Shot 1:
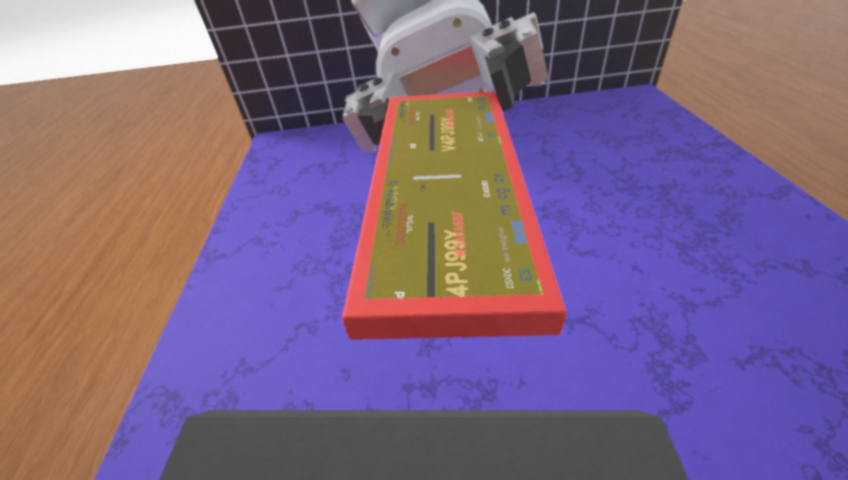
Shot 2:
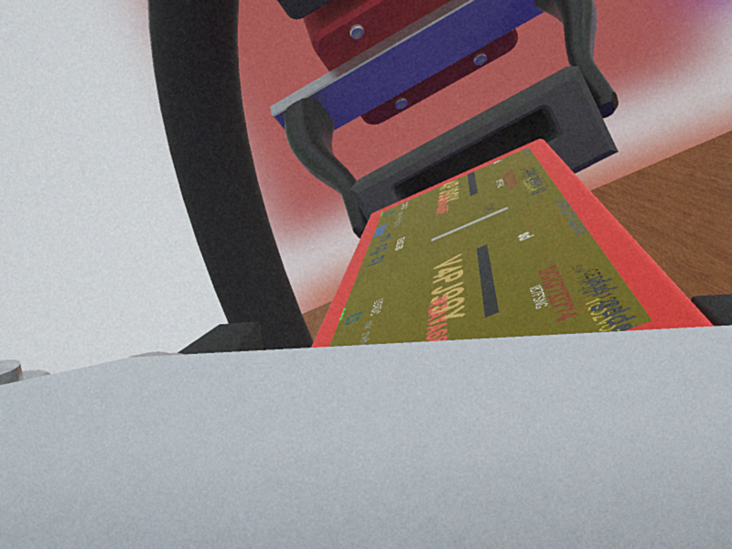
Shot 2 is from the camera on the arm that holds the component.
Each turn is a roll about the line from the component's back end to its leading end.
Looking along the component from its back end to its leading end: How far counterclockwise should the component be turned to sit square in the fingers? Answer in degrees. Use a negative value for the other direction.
-20
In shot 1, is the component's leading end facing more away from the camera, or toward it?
Toward
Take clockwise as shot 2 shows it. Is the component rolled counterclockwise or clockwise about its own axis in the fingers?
Counterclockwise
